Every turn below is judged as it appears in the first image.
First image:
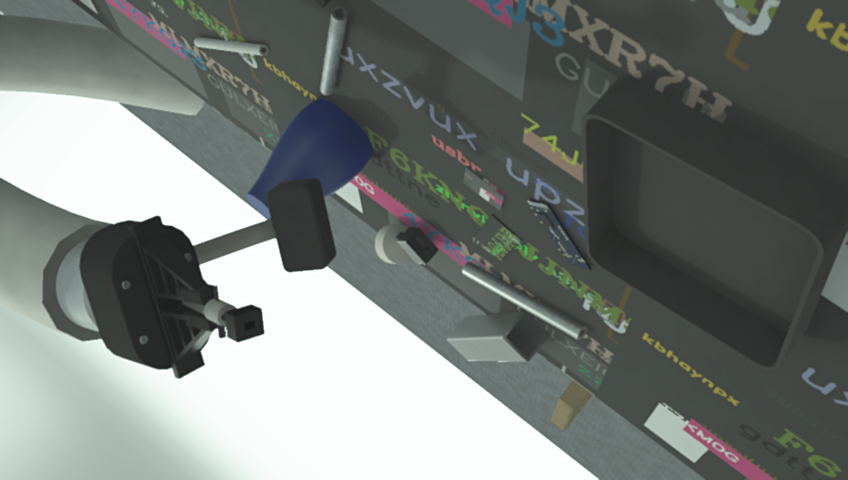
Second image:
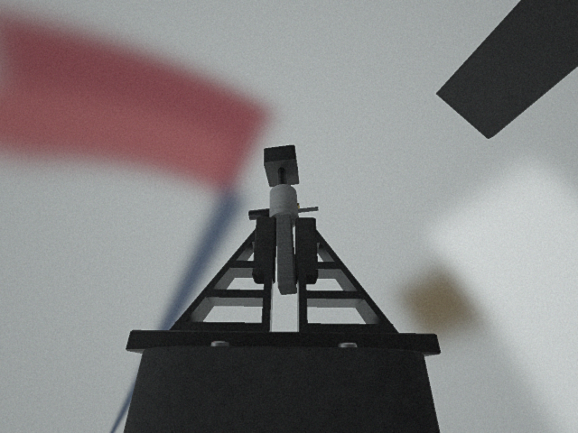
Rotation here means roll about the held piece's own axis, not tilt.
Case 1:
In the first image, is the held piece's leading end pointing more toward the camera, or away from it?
Toward
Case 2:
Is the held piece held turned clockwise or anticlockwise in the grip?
Clockwise
